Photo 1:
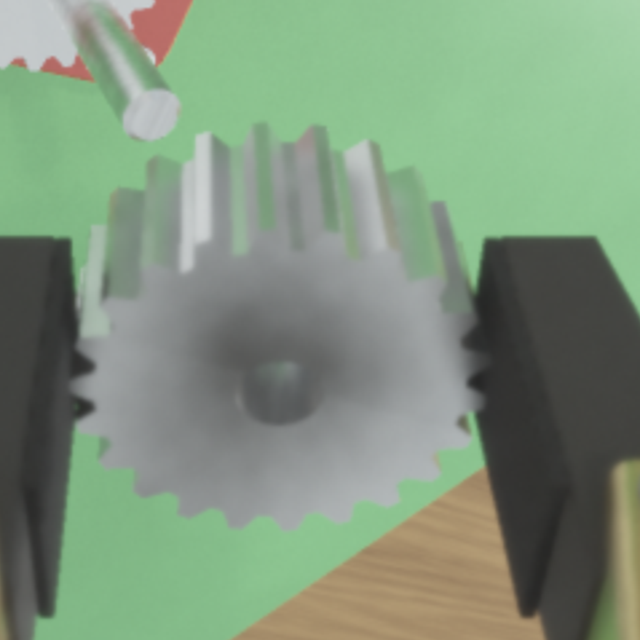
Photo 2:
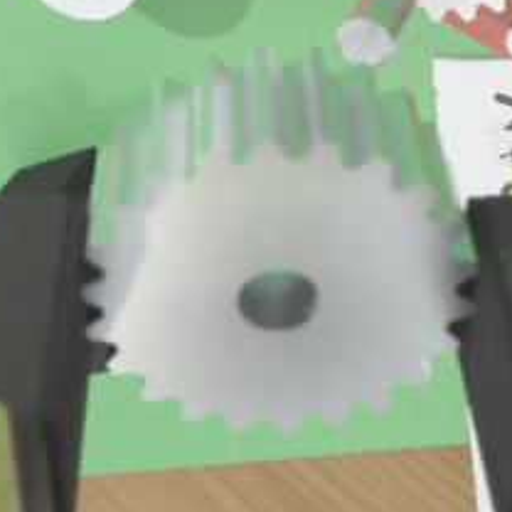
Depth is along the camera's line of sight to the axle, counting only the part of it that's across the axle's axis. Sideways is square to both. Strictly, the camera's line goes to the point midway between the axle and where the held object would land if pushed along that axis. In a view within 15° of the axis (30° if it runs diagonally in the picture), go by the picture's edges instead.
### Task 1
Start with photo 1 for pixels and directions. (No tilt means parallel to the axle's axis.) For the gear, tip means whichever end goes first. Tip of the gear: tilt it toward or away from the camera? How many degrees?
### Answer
Toward, 11°
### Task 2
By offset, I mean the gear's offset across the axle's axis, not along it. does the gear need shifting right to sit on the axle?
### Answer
no
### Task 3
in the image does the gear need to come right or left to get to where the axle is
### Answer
left
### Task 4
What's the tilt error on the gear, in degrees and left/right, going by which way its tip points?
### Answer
19° right
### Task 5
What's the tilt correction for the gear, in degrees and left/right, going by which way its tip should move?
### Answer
19° left
